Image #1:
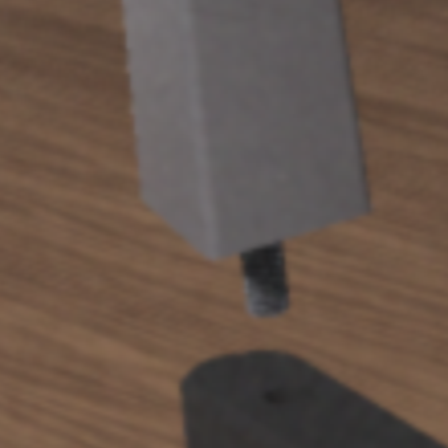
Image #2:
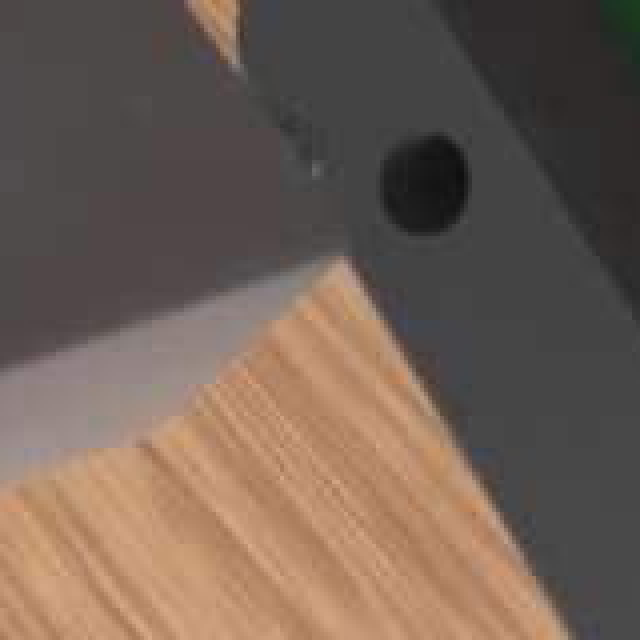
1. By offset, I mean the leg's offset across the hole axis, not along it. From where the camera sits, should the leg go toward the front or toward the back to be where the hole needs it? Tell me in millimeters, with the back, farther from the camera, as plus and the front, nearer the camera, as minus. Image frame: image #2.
-2.5 mm
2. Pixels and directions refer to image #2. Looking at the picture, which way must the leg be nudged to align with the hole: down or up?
Down
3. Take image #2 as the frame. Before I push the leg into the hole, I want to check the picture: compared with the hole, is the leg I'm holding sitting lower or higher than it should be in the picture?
higher
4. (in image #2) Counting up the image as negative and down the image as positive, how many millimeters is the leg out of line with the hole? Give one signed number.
-3.0 mm
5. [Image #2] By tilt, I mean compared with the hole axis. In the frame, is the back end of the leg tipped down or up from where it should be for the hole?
down
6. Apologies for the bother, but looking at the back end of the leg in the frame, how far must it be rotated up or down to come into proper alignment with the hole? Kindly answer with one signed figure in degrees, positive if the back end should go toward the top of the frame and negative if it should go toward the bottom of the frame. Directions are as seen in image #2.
+10°
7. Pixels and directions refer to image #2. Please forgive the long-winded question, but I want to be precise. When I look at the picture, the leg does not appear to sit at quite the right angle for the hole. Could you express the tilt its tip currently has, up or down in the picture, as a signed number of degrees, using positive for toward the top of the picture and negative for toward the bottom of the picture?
+10°
